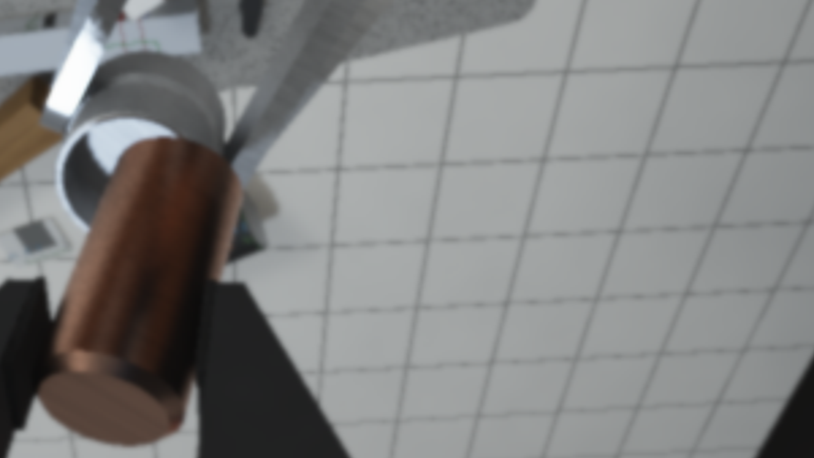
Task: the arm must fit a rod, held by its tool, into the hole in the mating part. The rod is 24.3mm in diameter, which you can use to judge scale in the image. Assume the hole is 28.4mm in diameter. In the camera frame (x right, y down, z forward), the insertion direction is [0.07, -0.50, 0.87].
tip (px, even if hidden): [180, 177]
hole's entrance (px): [132, 184]
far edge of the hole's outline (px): [119, 242]
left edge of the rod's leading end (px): [128, 161]
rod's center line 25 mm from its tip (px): [146, 281]
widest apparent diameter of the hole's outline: 144 px
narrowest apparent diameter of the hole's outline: 123 px
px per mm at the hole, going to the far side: 4.4
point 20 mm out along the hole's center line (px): [117, 239]
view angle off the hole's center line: 31°
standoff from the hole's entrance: 7.9 mm
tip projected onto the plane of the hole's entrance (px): [184, 157]

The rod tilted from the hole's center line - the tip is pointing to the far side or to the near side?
near side

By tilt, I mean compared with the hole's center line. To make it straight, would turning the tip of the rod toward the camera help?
No

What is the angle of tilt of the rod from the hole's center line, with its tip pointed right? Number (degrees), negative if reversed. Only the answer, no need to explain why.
5

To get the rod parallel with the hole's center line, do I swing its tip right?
no

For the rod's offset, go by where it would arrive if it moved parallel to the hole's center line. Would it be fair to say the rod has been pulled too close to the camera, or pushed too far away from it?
pulled

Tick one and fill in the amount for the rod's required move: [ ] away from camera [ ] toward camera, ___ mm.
Away from camera, 8.5 mm
